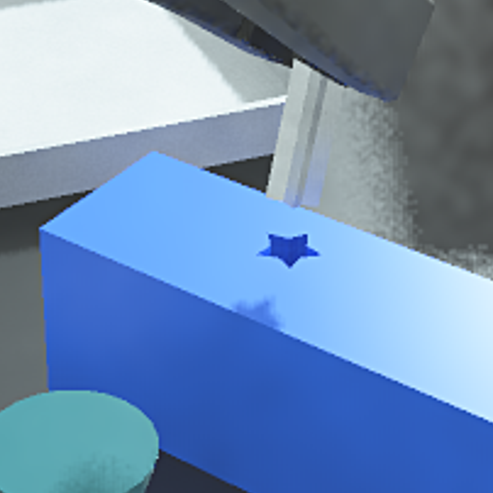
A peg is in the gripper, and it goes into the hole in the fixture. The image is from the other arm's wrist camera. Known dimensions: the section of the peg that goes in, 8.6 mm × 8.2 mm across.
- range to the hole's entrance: 29.2 cm
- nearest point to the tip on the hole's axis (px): (290, 199)
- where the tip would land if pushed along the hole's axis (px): (289, 249)
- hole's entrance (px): (288, 248)
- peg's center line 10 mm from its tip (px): (303, 140)

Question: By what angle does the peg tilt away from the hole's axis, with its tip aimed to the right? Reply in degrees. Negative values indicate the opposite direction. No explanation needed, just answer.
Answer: -9

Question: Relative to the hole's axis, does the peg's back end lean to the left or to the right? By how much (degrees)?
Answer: right, 9°
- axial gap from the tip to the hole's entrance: 9.6 mm
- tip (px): (291, 199)

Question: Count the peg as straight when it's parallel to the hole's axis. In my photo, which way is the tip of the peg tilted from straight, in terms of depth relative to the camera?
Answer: Toward the camera
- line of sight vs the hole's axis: 56°
